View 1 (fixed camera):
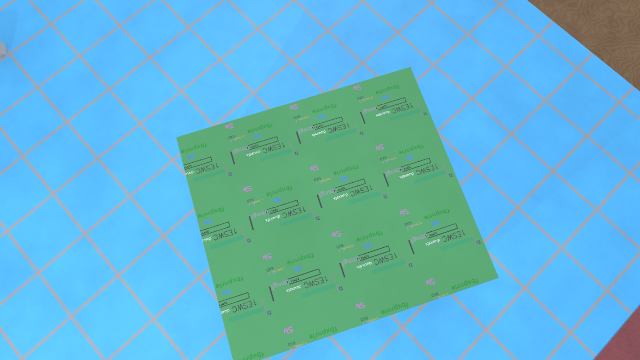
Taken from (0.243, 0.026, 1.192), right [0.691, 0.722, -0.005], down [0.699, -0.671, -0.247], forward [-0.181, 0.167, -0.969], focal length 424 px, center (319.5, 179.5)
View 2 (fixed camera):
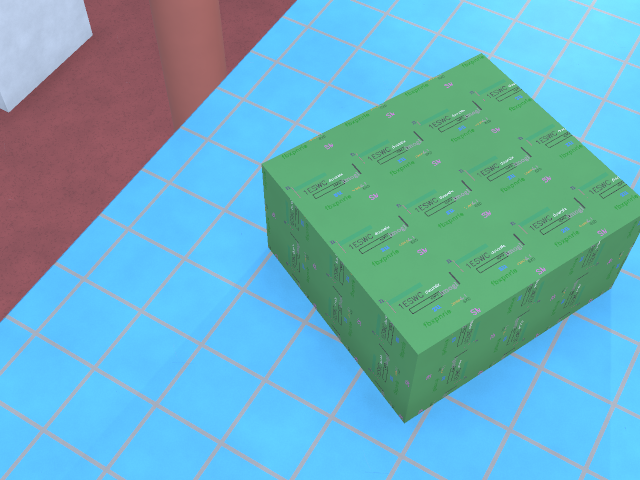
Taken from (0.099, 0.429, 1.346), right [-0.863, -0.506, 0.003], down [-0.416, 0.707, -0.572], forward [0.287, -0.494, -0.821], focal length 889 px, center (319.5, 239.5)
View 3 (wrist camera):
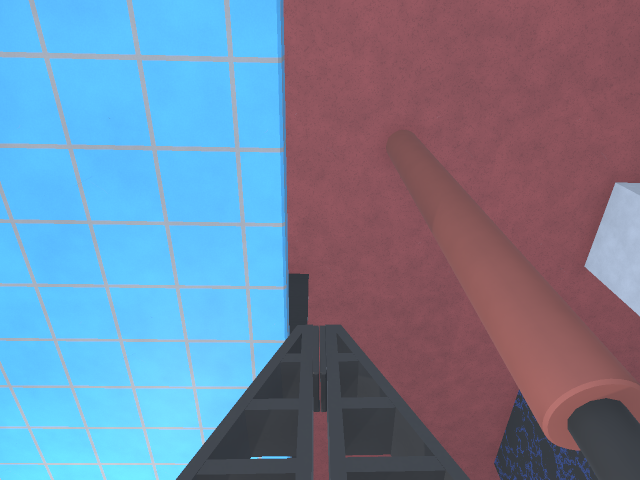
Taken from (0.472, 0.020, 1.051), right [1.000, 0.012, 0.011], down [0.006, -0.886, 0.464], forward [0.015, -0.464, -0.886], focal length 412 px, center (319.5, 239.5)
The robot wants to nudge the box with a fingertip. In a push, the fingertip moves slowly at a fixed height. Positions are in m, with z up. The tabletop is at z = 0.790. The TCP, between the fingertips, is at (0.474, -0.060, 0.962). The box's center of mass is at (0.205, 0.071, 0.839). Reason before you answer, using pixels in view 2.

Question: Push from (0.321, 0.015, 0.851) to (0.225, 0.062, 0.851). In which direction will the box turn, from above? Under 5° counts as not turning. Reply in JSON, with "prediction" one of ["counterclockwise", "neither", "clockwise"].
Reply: Center of mass: (444, 229)
Path: (340, 105) to (426, 198)
The line of the push goes through the center of mass.
That leaves almost no lever to turn it.
Answer: {"prediction": "neither"}
